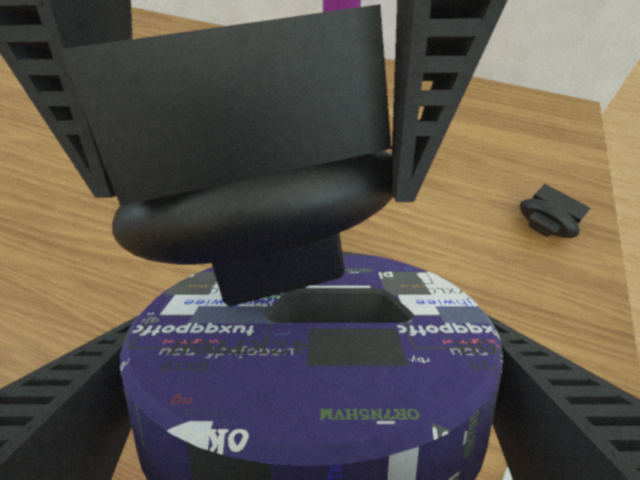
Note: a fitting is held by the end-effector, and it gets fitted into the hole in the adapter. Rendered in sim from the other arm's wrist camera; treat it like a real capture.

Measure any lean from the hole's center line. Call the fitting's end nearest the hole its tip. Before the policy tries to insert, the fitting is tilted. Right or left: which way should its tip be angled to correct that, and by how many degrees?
Left, 9 degrees

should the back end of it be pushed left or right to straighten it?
right

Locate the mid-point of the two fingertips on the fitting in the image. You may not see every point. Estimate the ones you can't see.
(256, 194)

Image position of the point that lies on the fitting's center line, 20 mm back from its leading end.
(264, 193)

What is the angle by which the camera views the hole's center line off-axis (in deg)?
62

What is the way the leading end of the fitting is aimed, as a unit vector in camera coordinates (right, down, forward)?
[0.15, 0.90, 0.40]

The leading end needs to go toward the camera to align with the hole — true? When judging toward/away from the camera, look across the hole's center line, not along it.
yes

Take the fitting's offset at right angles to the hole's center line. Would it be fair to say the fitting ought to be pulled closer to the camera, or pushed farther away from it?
pulled

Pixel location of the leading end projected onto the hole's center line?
(338, 282)

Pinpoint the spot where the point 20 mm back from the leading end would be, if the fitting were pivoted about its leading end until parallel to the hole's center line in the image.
(280, 190)

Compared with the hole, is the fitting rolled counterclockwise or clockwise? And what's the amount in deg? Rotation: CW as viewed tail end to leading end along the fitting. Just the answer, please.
14 degrees counterclockwise

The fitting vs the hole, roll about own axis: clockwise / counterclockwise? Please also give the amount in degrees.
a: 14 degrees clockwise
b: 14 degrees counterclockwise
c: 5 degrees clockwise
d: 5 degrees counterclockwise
b

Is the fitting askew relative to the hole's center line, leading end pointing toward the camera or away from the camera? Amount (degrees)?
5 degrees away

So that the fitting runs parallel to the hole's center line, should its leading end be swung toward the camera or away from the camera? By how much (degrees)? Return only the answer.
5 degrees toward

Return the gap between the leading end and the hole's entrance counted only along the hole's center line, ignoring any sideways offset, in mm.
5

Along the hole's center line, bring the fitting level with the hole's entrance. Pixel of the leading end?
(283, 301)

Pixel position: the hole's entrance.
(338, 303)

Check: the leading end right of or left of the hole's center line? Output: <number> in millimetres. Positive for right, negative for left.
-12

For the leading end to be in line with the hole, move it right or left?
right

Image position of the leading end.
(283, 280)

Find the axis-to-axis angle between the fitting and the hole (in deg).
10
